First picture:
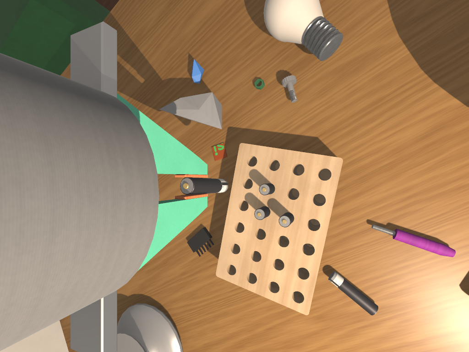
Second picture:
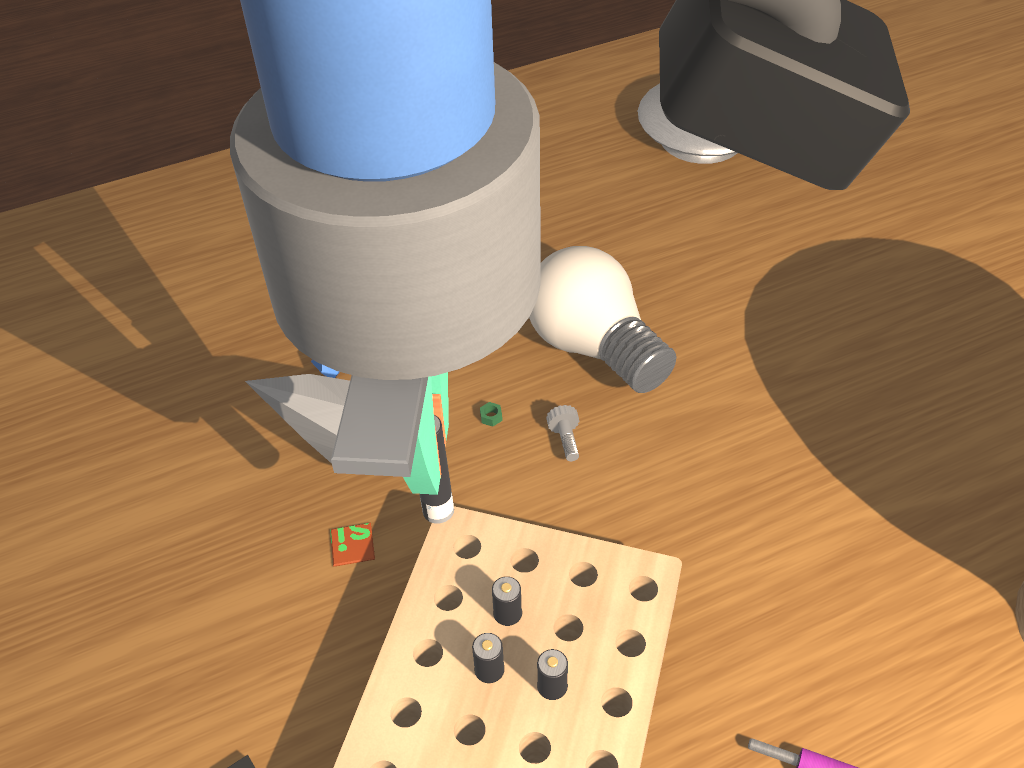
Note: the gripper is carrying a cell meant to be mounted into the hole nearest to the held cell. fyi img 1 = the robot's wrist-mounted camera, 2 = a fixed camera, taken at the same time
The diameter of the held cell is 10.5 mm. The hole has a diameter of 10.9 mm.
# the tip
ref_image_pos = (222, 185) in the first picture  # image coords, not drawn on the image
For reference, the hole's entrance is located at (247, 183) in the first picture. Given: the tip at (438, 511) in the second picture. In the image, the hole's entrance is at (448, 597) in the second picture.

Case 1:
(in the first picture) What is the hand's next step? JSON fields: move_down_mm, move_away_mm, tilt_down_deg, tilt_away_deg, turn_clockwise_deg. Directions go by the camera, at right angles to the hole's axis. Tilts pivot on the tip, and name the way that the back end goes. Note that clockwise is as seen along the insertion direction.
{"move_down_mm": -0.2, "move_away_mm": 0.8, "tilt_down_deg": 2, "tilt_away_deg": -1, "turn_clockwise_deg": 0}
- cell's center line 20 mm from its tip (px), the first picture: (208, 185)
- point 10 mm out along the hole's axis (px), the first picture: (244, 183)
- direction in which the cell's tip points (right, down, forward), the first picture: [0.42, 0.03, 0.91]
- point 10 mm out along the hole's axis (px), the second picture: (446, 584)
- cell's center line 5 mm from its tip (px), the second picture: (437, 502)
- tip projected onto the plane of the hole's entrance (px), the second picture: (450, 598)
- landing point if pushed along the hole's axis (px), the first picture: (248, 183)
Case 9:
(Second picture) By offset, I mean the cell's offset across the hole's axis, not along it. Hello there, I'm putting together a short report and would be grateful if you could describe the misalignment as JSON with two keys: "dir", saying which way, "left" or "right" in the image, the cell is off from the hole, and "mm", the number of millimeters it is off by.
{"dir": "right", "mm": 0.8}
